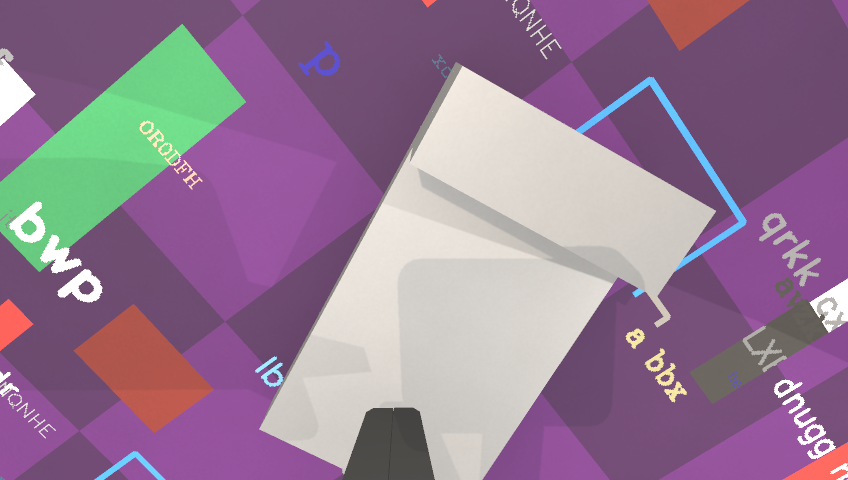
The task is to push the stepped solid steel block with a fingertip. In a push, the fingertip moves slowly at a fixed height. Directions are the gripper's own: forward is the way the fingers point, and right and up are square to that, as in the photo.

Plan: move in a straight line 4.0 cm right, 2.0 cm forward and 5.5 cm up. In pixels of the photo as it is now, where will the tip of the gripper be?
(582, 159)

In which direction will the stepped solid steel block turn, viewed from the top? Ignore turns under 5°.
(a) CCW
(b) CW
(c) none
c
